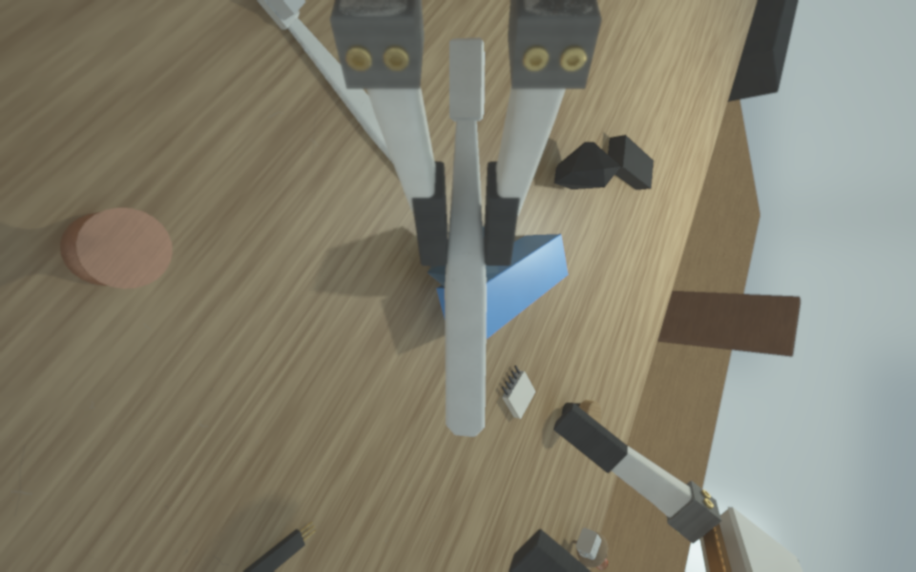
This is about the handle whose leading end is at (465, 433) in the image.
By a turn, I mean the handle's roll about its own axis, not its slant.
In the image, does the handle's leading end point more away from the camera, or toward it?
Away
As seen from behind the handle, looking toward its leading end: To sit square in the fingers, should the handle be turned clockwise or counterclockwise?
Counterclockwise
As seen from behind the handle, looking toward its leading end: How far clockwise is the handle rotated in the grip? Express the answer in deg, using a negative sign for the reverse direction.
+10.2
